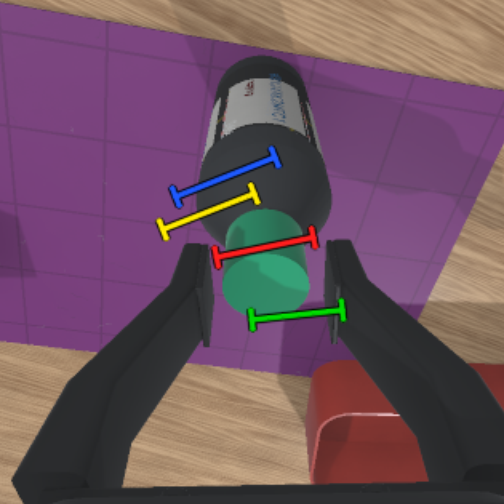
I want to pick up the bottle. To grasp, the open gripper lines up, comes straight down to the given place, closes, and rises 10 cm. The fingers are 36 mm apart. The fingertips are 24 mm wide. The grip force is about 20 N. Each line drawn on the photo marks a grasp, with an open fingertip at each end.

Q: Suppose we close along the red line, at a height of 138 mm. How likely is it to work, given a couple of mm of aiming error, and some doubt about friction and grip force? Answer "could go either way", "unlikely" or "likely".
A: likely
